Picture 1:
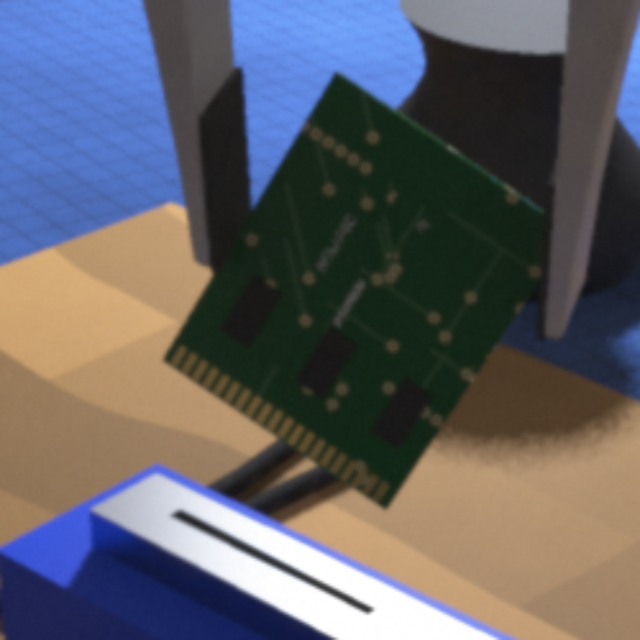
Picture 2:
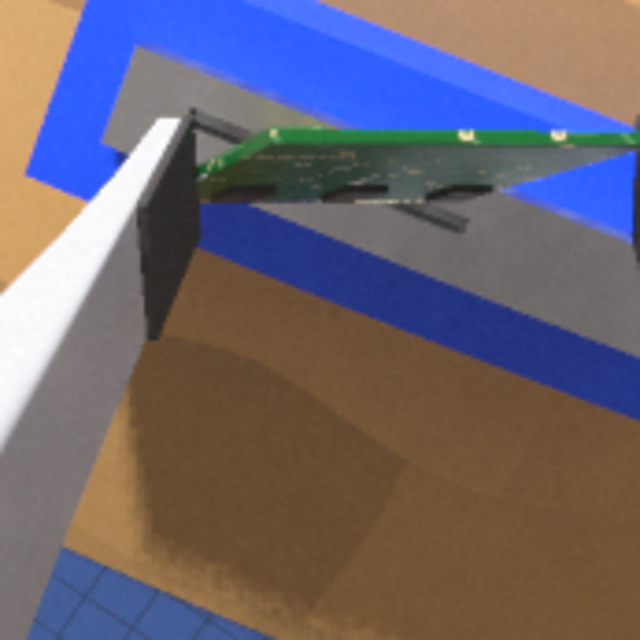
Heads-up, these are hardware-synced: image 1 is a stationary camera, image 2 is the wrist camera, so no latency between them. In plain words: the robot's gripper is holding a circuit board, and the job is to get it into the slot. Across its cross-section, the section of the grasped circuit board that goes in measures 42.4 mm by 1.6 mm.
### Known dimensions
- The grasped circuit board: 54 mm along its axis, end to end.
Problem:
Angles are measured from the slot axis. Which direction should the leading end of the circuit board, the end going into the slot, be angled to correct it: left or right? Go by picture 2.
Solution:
right

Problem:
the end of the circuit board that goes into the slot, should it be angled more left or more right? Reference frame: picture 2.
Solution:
right

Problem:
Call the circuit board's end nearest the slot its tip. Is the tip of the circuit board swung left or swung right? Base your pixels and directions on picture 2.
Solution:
It's swung left.

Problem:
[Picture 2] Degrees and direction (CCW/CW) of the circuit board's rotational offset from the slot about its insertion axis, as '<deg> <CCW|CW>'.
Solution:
22 CCW

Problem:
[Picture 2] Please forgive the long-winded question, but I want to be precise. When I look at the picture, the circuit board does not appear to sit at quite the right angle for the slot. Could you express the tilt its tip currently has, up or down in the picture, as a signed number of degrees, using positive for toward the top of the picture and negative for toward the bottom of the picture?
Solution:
-15°

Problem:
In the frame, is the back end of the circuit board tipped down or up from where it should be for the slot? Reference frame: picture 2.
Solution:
up
